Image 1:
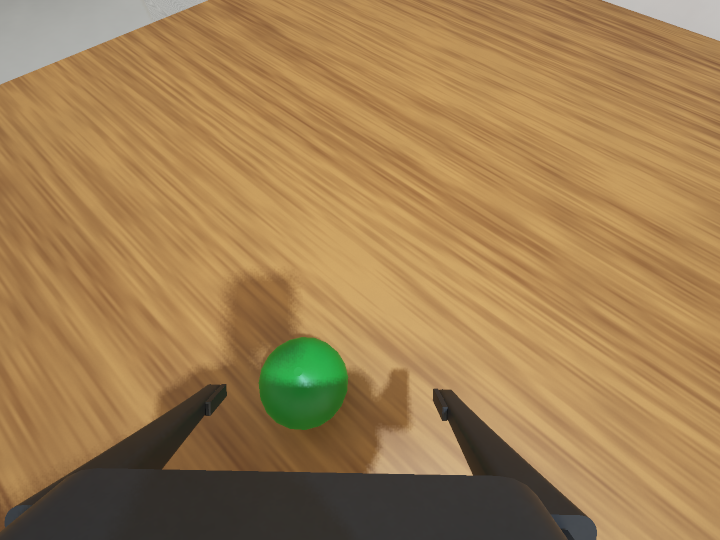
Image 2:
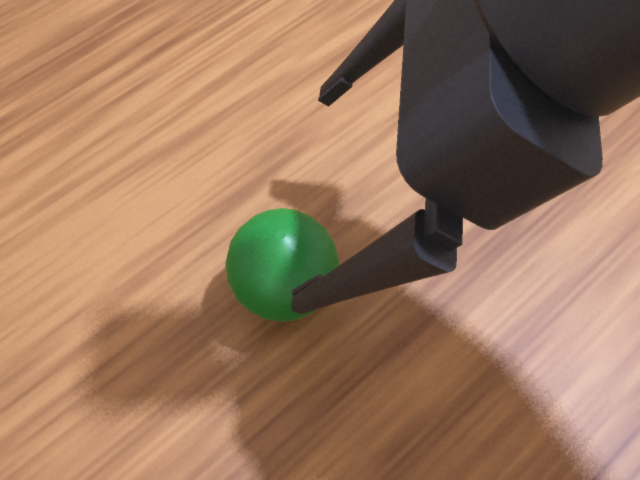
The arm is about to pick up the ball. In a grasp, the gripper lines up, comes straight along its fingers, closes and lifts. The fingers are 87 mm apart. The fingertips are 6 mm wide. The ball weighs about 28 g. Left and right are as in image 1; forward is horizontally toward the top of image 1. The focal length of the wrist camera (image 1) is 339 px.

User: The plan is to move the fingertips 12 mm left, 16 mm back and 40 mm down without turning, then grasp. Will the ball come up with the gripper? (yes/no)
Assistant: no
